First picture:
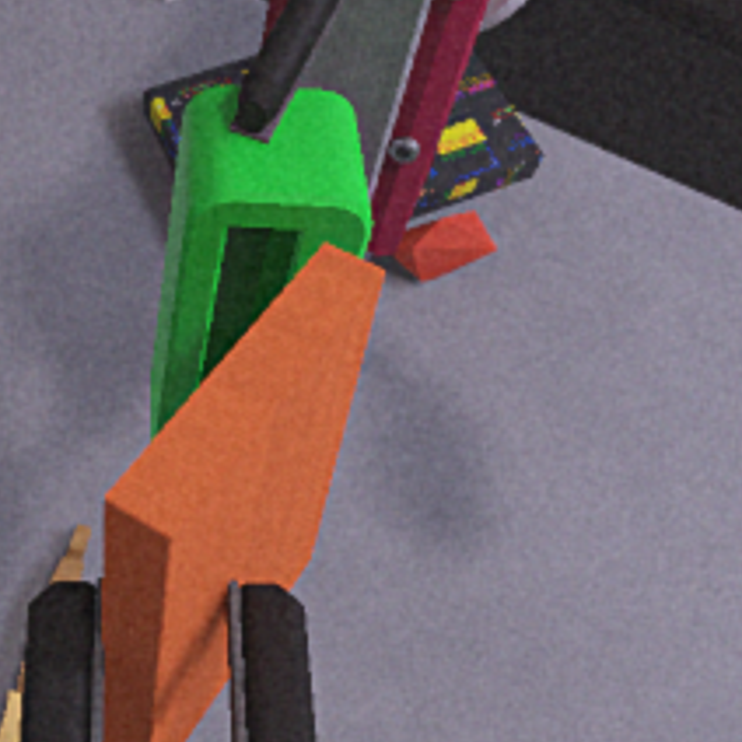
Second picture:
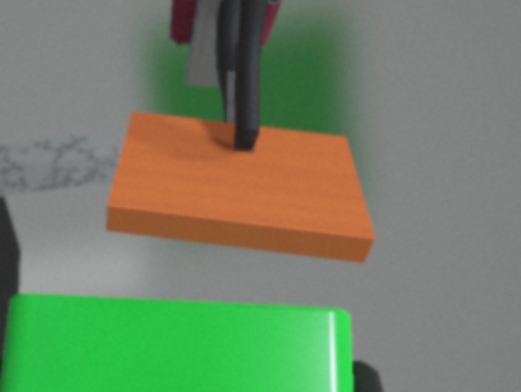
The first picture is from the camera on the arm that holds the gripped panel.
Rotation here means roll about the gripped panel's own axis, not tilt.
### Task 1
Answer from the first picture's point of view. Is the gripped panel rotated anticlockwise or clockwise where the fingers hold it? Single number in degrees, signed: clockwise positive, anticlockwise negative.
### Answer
2
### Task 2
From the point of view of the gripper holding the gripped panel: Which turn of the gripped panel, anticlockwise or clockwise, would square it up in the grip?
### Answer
Anticlockwise
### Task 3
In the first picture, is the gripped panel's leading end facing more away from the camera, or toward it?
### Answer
Away
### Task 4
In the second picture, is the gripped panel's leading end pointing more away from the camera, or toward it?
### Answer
Toward
